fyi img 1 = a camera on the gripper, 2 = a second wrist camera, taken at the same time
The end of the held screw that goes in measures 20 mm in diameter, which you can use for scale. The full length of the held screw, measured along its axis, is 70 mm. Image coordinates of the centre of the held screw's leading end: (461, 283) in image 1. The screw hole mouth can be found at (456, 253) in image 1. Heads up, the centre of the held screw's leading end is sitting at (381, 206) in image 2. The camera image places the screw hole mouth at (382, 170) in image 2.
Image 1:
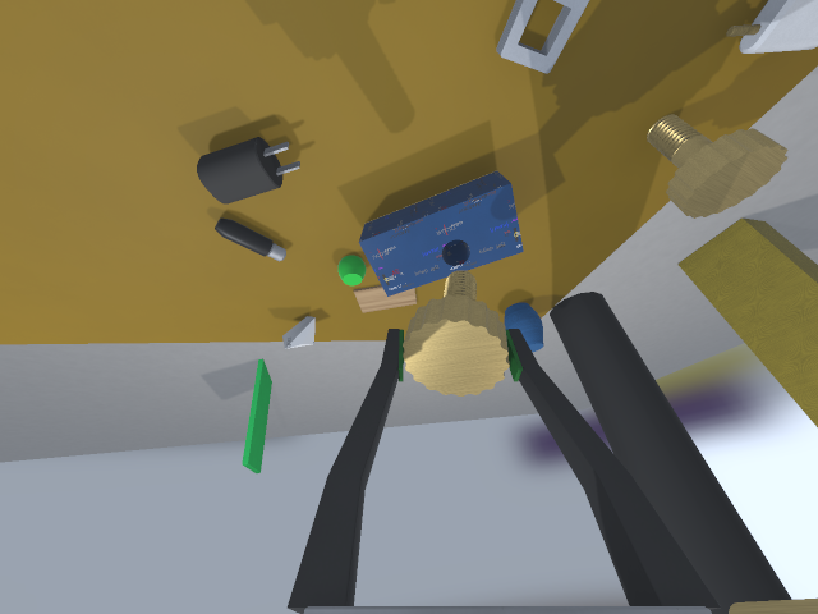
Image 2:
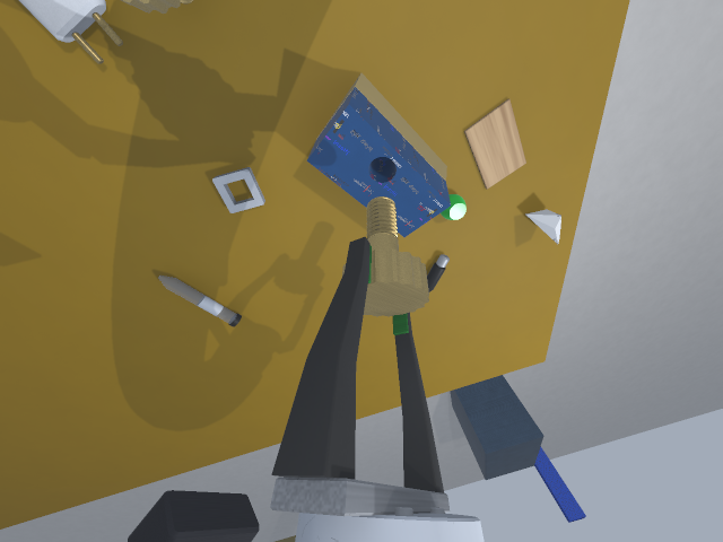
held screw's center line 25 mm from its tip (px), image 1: (458, 305)
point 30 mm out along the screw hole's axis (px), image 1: (461, 272)
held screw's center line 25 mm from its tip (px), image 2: (382, 235)
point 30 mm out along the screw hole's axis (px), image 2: (380, 192)
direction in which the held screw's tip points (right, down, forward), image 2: [0.01, -0.87, 0.50]
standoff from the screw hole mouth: 43.4 mm
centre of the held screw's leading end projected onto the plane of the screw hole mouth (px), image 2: (383, 173)
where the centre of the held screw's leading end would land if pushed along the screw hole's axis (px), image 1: (452, 253)
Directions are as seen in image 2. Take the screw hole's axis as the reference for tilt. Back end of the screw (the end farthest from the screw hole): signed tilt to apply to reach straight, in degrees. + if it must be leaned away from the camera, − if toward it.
-10°
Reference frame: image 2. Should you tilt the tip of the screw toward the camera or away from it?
away
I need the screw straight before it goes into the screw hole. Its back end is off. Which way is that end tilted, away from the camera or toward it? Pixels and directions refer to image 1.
Toward the camera.
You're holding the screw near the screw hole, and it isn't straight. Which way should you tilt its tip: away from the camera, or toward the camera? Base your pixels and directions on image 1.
toward
